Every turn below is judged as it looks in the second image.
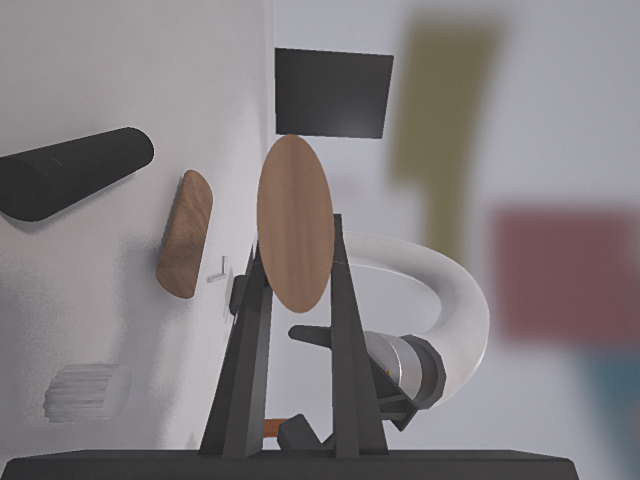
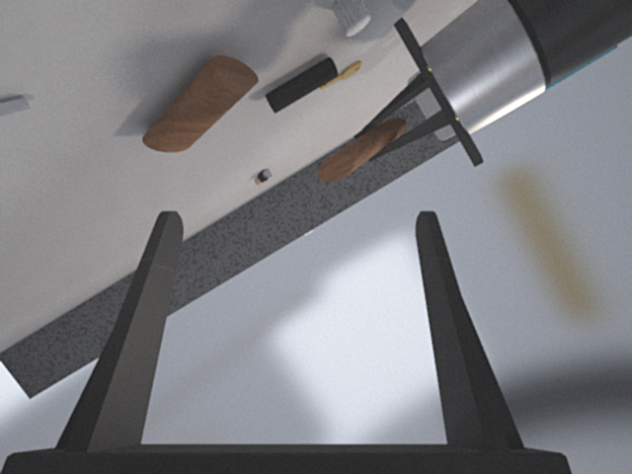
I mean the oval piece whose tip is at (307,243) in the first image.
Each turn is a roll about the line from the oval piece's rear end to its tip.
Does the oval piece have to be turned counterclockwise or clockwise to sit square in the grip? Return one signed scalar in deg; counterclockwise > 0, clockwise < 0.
+4

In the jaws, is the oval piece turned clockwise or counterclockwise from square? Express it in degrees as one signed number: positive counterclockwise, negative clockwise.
-4

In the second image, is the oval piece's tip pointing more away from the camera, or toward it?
toward
